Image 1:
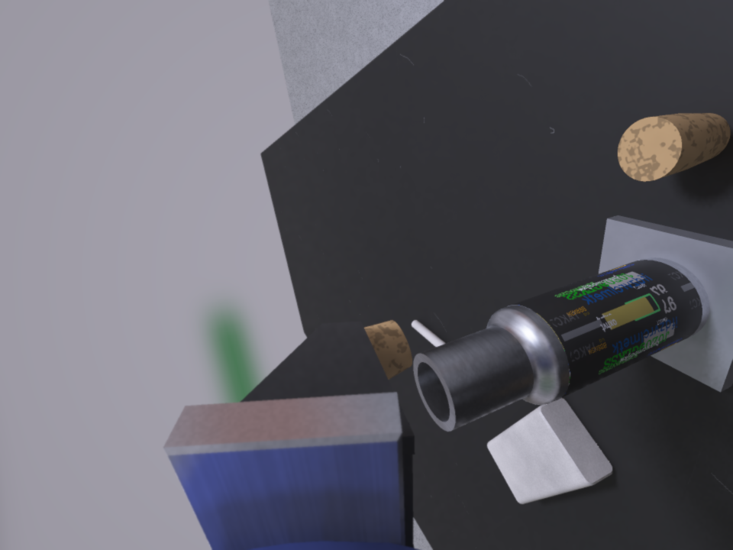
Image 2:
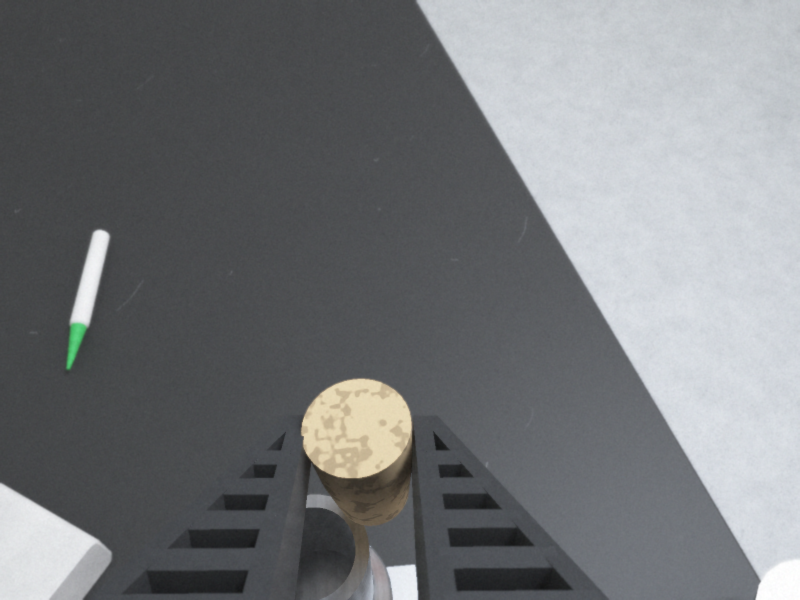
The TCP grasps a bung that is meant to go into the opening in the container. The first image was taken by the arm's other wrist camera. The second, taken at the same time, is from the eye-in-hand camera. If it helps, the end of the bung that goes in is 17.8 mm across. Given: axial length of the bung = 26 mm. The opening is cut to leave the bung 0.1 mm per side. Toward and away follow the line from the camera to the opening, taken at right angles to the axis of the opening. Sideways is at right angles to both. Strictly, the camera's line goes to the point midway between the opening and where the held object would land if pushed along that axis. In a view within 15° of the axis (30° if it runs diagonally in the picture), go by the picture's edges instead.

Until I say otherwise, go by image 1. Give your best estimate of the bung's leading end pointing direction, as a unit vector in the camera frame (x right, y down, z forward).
[0.91, -0.32, 0.27]

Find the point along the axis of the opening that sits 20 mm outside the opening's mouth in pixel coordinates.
x=371, y=416

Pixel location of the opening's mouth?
x=432, y=391

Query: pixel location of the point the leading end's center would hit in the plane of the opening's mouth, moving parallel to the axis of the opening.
x=413, y=338

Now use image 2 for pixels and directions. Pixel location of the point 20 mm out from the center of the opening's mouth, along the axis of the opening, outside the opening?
x=296, y=513

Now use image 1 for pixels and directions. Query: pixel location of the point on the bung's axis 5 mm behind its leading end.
x=385, y=349

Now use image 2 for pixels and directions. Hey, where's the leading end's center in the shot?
x=372, y=489

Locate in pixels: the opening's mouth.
x=309, y=552

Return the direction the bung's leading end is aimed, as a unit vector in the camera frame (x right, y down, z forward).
[0.07, 0.65, 0.76]

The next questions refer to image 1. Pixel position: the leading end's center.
x=400, y=343

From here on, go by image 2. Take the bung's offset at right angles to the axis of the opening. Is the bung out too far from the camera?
Yes

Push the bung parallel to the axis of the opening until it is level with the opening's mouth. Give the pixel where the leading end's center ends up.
x=373, y=498

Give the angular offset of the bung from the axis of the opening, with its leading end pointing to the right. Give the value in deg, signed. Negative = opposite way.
4.1

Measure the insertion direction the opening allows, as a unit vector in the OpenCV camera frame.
[0.00, 0.65, 0.76]

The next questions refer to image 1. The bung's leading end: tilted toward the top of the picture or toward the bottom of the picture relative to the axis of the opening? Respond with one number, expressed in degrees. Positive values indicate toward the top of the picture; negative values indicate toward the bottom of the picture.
2.8
